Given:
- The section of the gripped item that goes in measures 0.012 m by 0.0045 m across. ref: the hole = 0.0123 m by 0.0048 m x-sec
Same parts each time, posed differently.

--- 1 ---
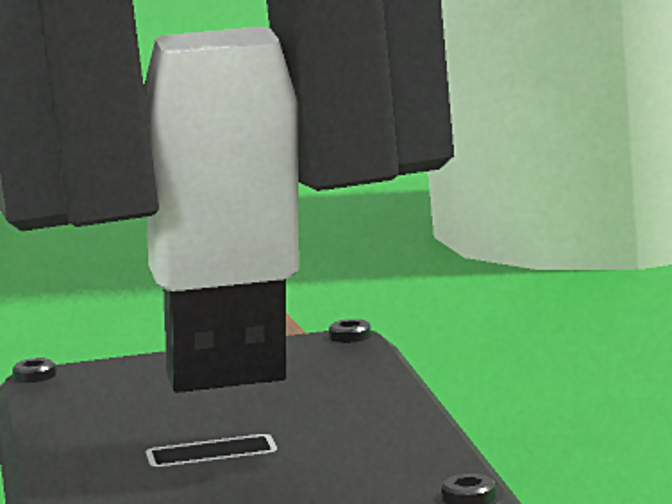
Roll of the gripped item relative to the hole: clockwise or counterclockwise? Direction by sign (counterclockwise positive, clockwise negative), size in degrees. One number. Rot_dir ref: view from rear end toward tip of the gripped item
3

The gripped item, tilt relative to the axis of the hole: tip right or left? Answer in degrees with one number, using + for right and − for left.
-3

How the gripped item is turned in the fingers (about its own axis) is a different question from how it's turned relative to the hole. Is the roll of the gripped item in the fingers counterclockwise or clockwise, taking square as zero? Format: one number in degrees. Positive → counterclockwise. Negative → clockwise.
0

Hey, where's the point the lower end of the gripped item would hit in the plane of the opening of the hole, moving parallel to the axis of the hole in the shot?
[232, 447]

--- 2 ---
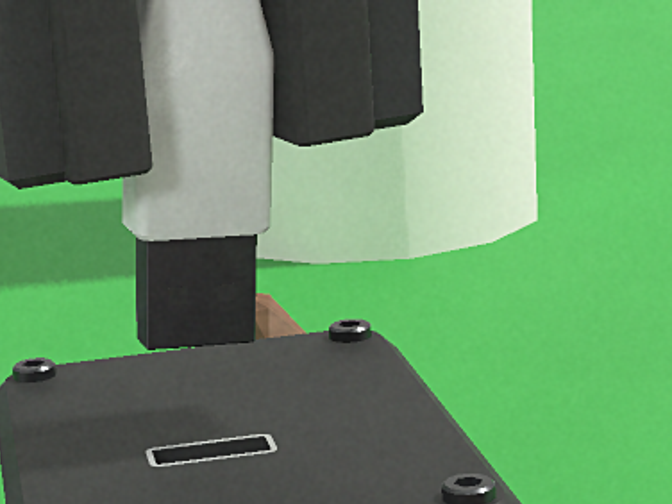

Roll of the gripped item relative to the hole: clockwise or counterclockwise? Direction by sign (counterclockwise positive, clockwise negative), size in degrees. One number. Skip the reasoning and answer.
8

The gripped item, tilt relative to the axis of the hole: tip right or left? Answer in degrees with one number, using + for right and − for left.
-5

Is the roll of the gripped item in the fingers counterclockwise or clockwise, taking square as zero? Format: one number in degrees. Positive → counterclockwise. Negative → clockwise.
-5

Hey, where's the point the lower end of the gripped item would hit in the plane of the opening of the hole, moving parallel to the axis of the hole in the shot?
[204, 435]

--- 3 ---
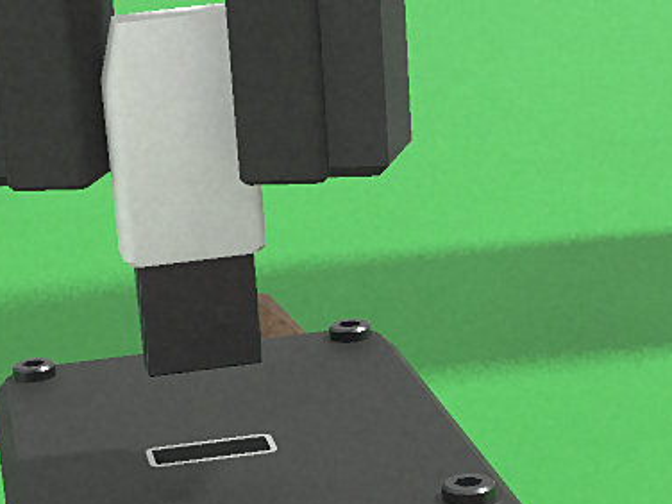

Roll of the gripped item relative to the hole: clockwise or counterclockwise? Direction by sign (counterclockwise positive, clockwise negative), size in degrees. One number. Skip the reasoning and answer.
0

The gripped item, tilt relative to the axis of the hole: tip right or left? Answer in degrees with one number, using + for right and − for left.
0

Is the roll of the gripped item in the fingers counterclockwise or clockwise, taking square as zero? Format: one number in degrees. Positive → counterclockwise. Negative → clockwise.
24

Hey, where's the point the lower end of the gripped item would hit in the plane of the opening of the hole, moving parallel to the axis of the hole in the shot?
[211, 450]

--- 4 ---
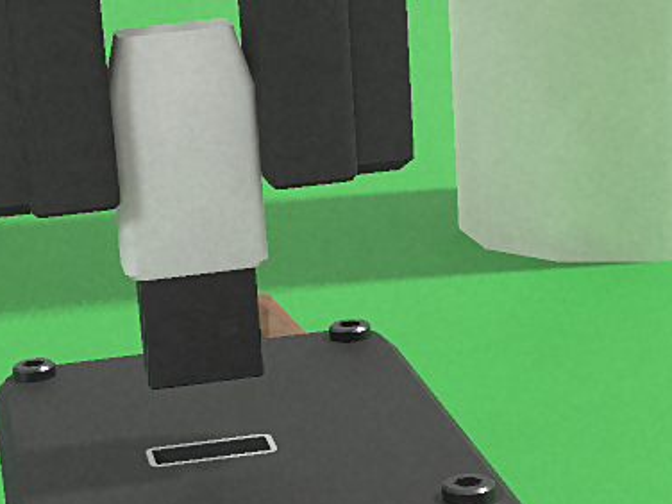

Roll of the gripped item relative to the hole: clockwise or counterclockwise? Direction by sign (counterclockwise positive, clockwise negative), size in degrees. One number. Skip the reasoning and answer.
0

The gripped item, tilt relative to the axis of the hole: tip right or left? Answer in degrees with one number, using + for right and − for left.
0

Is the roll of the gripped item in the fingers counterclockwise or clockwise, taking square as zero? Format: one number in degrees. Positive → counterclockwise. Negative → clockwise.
0

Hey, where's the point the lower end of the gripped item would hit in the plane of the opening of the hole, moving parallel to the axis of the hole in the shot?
[211, 450]

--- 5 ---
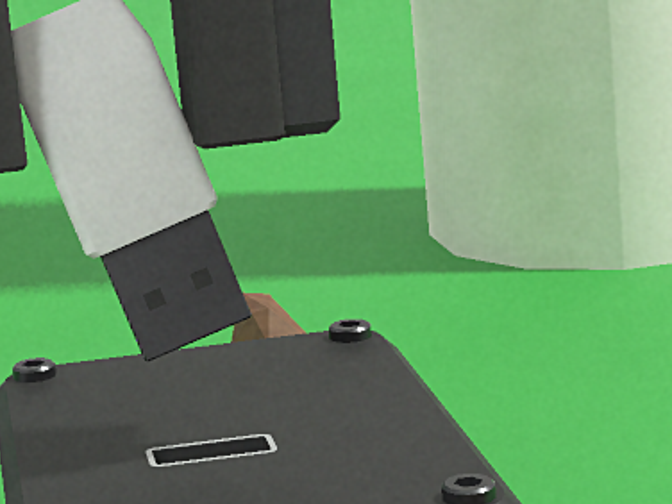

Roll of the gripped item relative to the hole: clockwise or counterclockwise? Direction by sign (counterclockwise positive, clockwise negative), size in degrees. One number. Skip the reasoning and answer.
0

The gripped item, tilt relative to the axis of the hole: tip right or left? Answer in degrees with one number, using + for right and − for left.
18

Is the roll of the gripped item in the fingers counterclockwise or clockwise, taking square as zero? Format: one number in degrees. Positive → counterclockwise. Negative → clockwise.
-2

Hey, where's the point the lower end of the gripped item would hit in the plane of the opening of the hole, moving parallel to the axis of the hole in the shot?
[207, 445]
